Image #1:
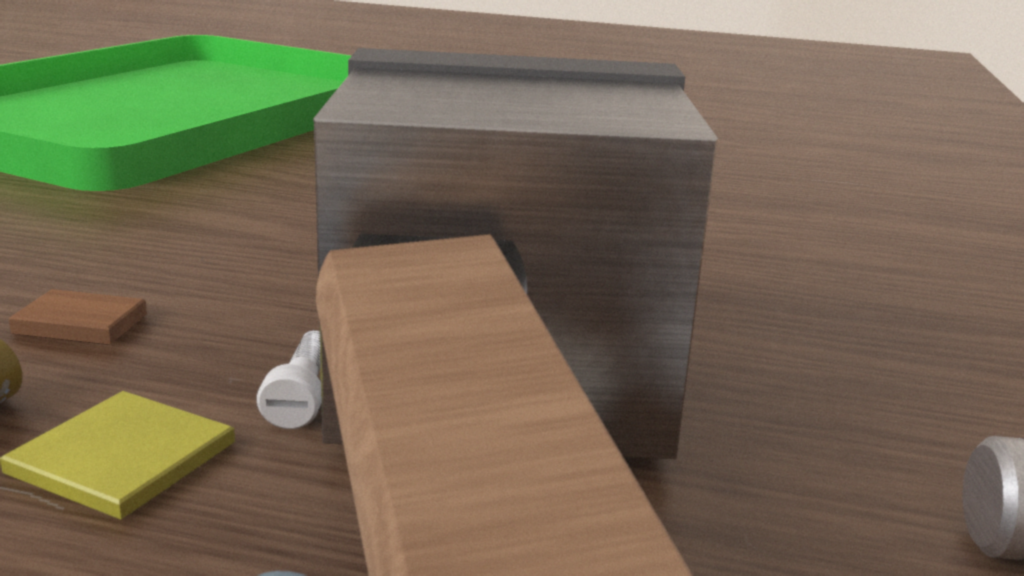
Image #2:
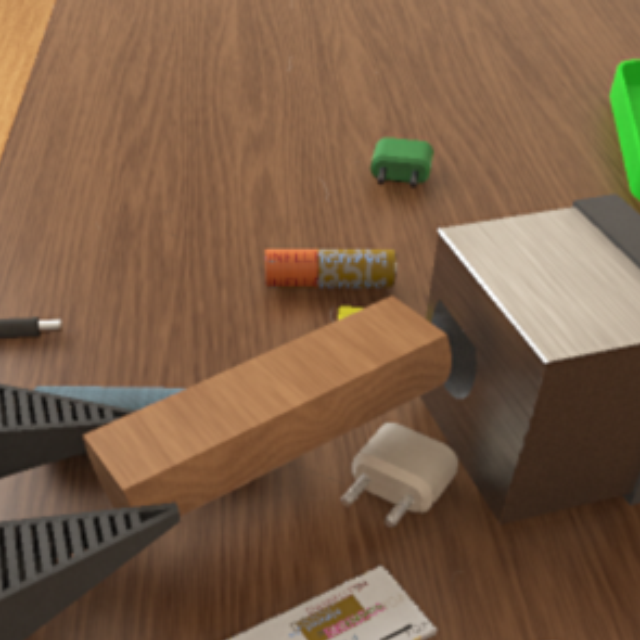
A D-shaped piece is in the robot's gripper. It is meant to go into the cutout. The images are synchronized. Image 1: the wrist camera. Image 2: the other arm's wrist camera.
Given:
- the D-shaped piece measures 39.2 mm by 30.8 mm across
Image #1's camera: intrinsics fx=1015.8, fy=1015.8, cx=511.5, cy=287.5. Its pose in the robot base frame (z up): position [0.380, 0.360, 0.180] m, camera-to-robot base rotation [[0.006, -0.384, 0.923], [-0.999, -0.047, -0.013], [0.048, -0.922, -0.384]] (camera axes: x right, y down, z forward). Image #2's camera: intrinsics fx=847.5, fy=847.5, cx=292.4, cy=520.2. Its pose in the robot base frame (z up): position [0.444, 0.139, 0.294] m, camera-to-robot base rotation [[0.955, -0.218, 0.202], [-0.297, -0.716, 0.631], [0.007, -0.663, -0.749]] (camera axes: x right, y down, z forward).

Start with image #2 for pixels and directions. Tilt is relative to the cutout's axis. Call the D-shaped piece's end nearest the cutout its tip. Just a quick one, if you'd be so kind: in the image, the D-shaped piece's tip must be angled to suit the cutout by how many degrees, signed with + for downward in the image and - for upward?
+13°
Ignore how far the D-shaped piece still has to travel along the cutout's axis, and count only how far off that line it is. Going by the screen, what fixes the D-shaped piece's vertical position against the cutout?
Bring it lower
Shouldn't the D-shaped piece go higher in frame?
No
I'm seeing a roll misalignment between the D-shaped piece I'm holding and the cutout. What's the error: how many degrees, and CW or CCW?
3° CCW
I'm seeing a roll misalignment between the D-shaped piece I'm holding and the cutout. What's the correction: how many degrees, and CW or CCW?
3° CW
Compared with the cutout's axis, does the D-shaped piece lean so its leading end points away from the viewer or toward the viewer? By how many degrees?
9° away
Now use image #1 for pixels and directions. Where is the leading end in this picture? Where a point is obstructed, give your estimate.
[413, 292]
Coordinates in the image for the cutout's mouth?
[435, 286]
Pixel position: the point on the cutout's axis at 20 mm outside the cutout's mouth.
[428, 324]
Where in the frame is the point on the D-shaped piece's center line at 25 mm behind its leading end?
[437, 354]
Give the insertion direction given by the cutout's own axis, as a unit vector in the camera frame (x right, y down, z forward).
[0.01, -0.38, 0.92]
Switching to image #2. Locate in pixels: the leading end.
[417, 339]
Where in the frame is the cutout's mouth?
[452, 347]
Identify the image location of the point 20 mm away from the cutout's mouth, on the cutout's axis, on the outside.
[404, 356]
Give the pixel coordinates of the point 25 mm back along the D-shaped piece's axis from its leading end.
[364, 364]
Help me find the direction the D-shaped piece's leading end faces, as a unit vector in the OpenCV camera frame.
[0.84, -0.45, 0.31]
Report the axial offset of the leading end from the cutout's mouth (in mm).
13.5
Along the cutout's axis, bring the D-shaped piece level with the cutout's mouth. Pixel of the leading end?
[450, 333]
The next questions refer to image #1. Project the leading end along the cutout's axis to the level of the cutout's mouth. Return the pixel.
[419, 268]
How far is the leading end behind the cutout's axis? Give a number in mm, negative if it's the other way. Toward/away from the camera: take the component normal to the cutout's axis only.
-3.4
